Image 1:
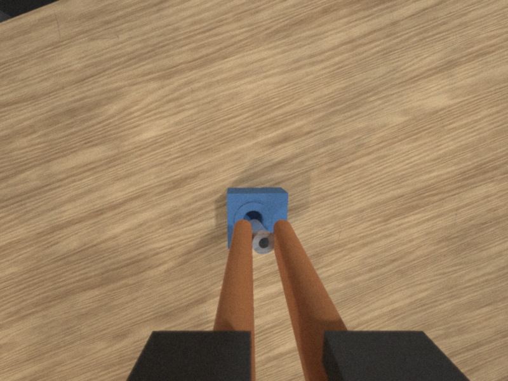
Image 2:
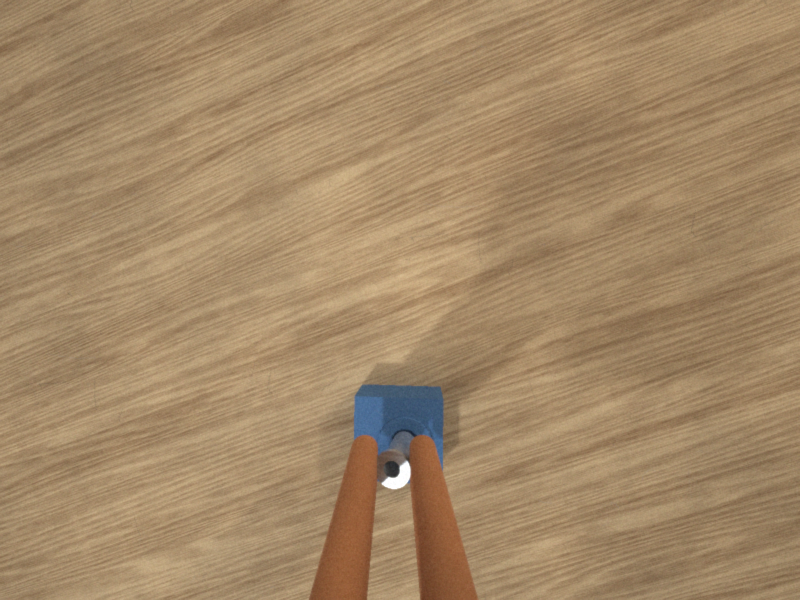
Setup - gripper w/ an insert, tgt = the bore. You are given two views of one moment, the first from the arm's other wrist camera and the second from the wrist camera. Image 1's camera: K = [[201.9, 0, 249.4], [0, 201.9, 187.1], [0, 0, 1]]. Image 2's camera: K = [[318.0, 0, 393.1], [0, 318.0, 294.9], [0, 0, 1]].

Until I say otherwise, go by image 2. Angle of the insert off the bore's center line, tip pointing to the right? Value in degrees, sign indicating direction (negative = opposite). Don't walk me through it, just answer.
9
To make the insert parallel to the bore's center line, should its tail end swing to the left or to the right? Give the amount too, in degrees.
9° right
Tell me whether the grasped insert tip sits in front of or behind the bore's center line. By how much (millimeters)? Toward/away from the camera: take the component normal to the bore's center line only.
3 mm in front
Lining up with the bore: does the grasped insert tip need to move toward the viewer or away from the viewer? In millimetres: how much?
3 mm away
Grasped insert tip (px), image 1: [253, 226]
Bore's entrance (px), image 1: [253, 220]
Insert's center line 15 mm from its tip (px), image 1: [259, 235]
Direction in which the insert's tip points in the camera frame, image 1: [-0.24, -0.20, 0.95]
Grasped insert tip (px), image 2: [404, 443]
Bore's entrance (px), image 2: [404, 445]
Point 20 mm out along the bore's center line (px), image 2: [402, 465]
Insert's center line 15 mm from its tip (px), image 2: [397, 457]
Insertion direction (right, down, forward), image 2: [0.08, 0.01, 1.00]
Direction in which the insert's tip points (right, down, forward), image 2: [0.24, 0.02, 0.97]
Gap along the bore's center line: 5 mm
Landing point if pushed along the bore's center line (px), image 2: [405, 439]
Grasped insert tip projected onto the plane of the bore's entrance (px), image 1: [253, 224]
